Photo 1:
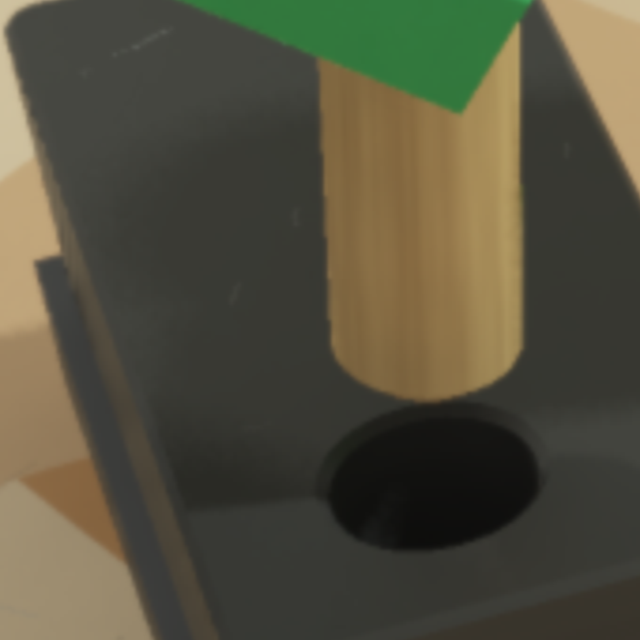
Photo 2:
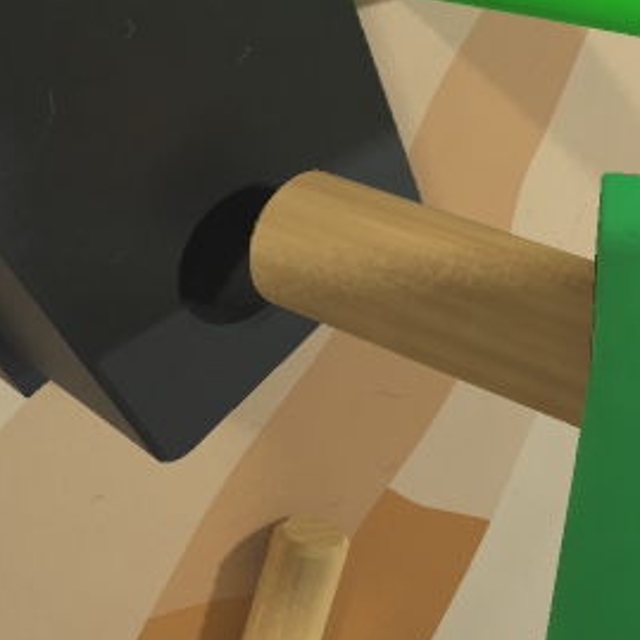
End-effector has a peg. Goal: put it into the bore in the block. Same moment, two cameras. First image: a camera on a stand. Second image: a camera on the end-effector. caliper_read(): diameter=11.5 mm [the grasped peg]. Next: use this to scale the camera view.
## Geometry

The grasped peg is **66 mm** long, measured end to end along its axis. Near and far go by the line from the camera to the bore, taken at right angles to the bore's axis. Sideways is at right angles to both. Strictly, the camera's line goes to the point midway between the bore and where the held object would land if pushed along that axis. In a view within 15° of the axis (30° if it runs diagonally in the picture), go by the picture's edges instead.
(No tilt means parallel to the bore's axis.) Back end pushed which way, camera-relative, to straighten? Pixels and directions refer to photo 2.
Toward the camera.
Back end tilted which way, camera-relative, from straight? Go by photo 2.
Away from the camera.
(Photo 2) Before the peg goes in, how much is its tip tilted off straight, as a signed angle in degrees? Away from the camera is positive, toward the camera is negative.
-6°
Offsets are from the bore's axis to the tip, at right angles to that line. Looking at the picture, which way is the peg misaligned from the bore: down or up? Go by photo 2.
Up
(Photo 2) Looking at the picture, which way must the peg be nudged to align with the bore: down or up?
Down
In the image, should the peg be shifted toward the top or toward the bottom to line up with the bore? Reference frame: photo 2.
Toward the bottom
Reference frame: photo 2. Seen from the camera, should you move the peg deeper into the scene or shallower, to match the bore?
Deeper
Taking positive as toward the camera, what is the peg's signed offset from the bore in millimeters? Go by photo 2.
+3.2 mm
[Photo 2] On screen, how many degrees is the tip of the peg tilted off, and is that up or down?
5°, down
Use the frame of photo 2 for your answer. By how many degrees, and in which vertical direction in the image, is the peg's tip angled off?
5° down
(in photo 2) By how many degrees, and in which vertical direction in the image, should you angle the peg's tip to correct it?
5° up
